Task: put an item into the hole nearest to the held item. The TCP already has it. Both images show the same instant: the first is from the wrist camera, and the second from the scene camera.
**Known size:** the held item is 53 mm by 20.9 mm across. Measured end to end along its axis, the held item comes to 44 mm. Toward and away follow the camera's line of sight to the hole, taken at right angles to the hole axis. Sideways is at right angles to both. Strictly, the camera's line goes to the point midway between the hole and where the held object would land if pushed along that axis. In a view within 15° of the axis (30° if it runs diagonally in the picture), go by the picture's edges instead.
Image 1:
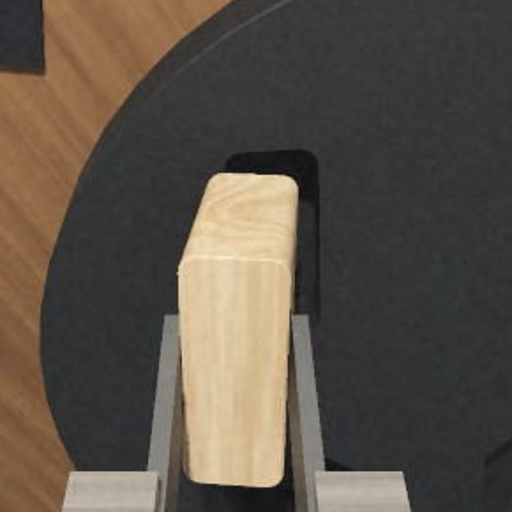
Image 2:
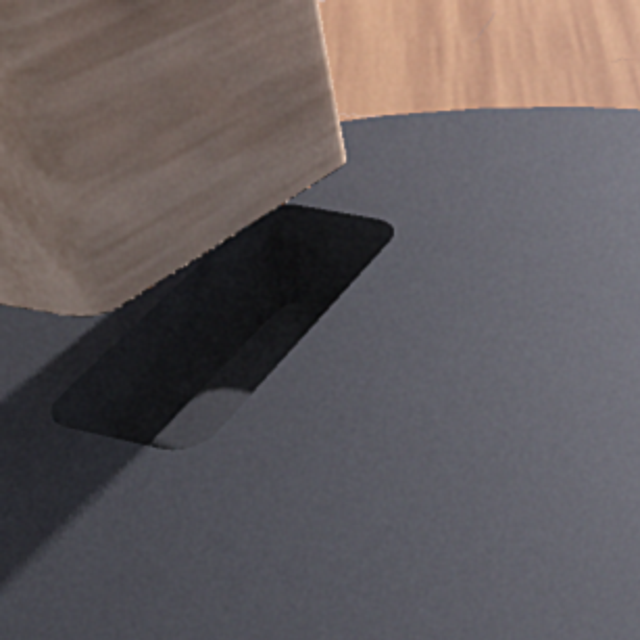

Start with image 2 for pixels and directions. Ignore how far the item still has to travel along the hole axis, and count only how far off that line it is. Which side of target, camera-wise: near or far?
Far.

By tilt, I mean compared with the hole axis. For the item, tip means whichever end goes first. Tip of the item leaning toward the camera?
Yes

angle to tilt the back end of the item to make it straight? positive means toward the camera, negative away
+9°

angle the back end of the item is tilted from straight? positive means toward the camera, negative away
-9°

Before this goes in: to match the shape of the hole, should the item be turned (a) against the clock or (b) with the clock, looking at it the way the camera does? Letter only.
a

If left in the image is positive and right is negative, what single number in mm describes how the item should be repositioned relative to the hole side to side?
-4.5 mm

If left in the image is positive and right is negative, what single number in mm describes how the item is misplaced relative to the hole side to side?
+4.5 mm

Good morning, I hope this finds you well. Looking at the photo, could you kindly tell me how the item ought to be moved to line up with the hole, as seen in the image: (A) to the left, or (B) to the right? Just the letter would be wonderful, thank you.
B
